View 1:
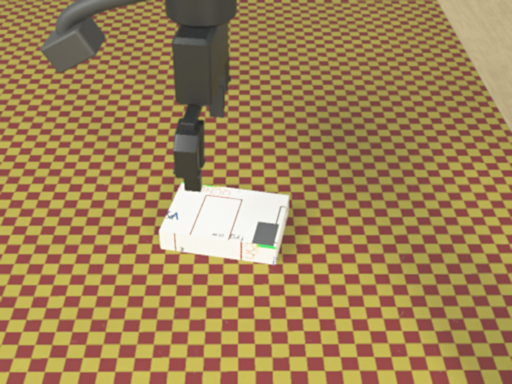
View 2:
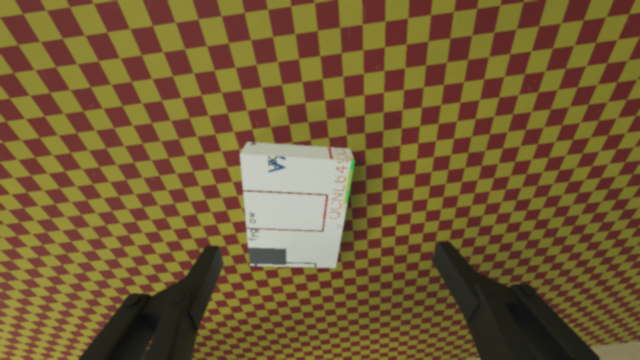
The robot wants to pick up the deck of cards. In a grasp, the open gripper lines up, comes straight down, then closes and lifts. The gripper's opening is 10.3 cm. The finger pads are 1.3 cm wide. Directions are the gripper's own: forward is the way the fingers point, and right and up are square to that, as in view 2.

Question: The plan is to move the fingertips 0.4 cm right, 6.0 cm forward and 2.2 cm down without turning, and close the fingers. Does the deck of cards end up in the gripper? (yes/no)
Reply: no

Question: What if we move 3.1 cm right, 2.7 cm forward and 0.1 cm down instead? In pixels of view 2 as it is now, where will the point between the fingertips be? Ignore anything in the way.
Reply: (378, 218)

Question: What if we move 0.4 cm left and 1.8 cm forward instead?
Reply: (319, 227)

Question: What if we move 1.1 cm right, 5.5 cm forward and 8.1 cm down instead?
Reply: (333, 270)

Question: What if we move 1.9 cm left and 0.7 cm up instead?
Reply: (290, 243)

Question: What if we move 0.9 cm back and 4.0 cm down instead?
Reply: (328, 319)

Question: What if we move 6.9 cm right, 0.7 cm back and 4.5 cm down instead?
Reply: (449, 316)

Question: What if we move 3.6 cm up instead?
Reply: (334, 189)
